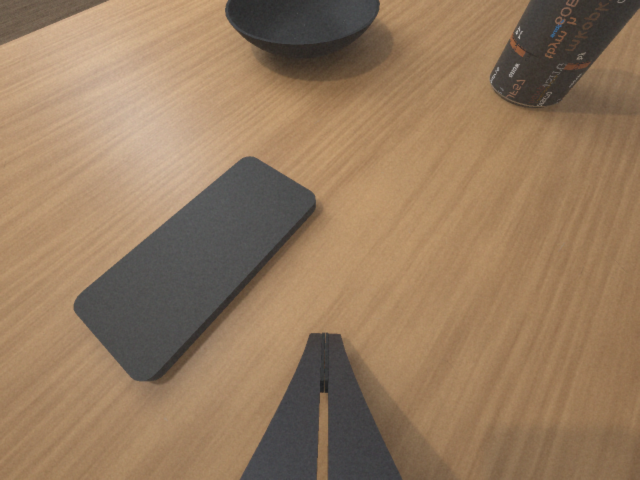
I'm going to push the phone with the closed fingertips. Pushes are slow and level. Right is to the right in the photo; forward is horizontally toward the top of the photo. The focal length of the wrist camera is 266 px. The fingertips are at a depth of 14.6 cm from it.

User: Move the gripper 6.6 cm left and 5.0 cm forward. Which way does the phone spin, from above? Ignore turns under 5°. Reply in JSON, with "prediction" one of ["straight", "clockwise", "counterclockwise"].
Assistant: {"prediction": "straight"}

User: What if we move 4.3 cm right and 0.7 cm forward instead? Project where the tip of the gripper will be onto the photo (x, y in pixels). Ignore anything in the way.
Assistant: (402, 324)
